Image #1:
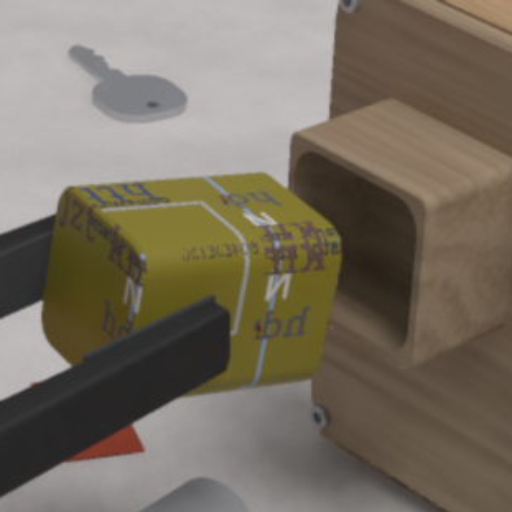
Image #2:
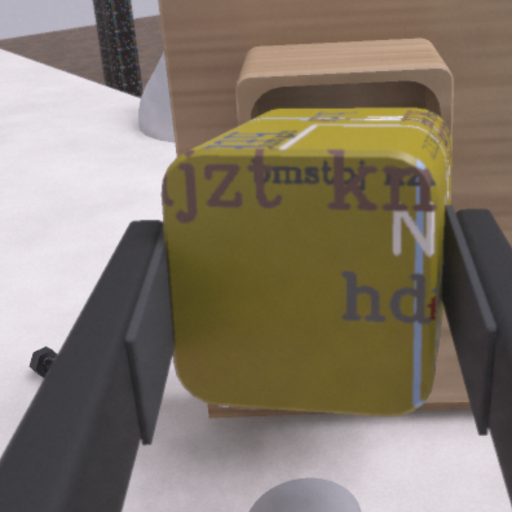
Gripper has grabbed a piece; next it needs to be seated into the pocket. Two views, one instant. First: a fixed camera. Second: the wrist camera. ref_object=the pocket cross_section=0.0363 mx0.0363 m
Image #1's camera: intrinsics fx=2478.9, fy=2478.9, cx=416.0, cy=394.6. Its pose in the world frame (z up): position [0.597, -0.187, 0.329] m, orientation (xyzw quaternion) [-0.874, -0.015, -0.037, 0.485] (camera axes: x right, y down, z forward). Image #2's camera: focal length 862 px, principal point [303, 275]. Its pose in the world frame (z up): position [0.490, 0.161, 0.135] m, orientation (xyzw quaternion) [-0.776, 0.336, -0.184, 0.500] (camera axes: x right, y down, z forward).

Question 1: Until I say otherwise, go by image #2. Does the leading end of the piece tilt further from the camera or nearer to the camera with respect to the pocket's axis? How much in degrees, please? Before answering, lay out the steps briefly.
Leading end at [349, 208]
30 mm back along its center line: [319, 254]
If it were straight, that would be at [358, 282]
The difference has a component of 30.8 px nearer to the camera
At about 6.24 px/mm, that's 30.8 / 6.24 = 4.9 mm
Its tail end leans asin(4.9 / 30) = 9° that way, so its leading end points further from the camera
Answer: Further, 9°
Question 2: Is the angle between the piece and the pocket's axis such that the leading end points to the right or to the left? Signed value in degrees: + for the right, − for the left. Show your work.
Leading end at [349, 208]
30 mm back along its center line: [319, 254]
If it were straight, that would be at [358, 282]
The difference has a component of 35.6 px to the left
At about 6.9 px/mm, that's 35.6 / 6.9 = 5.2 mm
Its tail end leans asin(5.2 / 30) = 10° that way, so its leading end points to the right
Answer: 10
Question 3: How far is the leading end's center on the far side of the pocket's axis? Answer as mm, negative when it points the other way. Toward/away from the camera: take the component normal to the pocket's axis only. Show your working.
Image #2: leading end at [349, 208], pocket at [346, 175]
Image #1: leading end at [286, 275], pocket at [351, 251]
Let g be the gap along the axis, d the offset away from image #2's camera, and s the offset to the right in image #2
s ≈ -0.2 mm
In image #2 it looks 5.7 mm out along the axis: 0.33 g + 0.94 d = 5.7
In image #1 it looks 14.2 mm out along the axis: 0.78 g + 0.35 d - 0.53 s = 14.2
Solving: g = 18.2 mm, d = -0.3 mm
Answer: -0.3
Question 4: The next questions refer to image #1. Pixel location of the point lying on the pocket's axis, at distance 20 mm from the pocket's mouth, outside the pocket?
[280, 279]
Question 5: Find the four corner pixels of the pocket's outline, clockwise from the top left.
[296, 142], [419, 207], [405, 360], [287, 292]
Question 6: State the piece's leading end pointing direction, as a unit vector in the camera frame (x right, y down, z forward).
[0.80, -0.11, 0.59]
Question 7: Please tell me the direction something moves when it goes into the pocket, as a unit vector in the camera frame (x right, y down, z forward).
[0.70, -0.33, 0.63]
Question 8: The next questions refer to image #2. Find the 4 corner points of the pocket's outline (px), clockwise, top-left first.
[247, 88], [441, 79], [438, 255], [261, 263]
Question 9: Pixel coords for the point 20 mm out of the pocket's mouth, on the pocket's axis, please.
[351, 213]
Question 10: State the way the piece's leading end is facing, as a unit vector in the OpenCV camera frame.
[0.20, -0.29, 0.94]
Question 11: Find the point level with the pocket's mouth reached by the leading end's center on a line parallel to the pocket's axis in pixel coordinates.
[345, 174]
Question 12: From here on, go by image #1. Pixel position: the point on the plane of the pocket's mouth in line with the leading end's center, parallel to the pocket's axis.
[350, 249]
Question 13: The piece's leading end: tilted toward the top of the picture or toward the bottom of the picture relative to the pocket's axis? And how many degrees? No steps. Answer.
Down, 13°
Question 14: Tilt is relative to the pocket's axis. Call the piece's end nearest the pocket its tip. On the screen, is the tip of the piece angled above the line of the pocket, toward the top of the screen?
No
